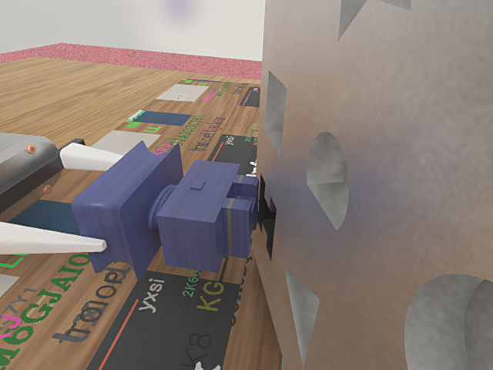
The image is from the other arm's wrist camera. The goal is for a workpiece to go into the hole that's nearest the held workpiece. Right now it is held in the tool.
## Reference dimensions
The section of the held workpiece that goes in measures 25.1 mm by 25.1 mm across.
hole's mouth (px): [265, 216]
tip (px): [253, 216]
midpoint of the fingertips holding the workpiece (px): [140, 202]
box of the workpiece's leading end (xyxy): [248, 181, 258, 252]
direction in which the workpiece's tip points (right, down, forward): [0.98, 0.10, -0.16]
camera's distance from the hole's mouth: 13.7 cm
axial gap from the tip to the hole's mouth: 0.0053 m
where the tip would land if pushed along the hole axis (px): [265, 215]
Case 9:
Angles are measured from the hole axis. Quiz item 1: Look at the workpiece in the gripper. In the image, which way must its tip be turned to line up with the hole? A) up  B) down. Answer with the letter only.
A
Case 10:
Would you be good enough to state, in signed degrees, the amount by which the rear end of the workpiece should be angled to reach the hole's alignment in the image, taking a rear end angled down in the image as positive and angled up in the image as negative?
+12°
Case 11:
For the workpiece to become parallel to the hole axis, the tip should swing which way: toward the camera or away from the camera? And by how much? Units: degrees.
away, 18 degrees
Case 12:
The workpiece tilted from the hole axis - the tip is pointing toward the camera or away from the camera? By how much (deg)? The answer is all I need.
toward, 18 degrees
